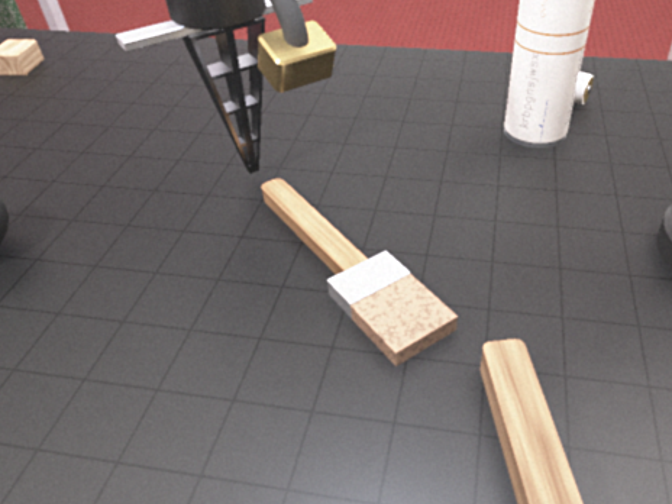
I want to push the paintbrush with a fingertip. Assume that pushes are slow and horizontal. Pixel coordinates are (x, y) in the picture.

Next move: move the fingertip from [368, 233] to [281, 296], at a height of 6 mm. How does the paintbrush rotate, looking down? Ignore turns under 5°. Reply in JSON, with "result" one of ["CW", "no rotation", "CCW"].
{"result": "CCW"}
